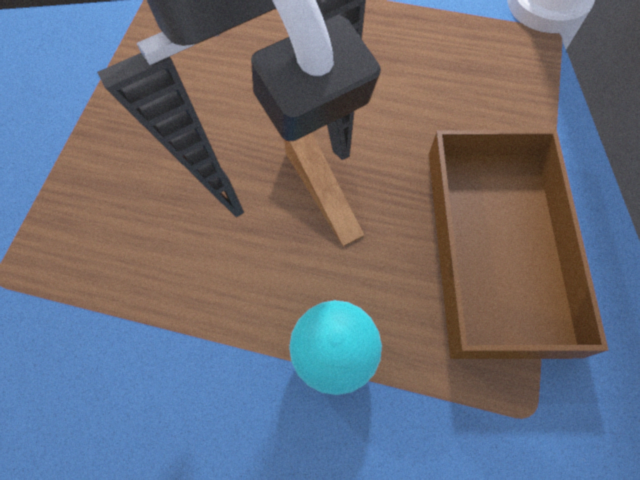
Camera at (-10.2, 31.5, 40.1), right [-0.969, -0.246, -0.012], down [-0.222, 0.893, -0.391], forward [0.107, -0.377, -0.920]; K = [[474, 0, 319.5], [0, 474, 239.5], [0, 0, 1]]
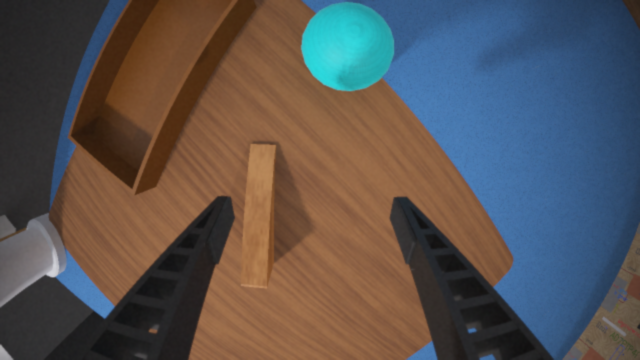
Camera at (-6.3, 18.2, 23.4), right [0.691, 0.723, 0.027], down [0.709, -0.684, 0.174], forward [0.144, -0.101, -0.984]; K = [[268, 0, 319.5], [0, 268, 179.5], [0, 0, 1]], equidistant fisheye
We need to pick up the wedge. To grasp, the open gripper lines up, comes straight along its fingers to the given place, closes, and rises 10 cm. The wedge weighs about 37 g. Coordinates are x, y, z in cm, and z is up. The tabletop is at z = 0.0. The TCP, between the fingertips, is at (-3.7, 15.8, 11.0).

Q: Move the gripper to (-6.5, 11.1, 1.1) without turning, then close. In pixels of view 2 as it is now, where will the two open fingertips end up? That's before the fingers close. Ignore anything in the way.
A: (209, 189) and (295, 190)

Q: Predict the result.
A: It's held firmly, and lifts cleanly.

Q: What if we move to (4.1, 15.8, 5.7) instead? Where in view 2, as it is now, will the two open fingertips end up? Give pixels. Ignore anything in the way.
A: (333, 261) and (431, 256)

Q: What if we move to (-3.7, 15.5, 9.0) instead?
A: (241, 200) and (378, 201)

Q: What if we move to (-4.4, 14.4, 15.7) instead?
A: (162, 254) and (387, 261)
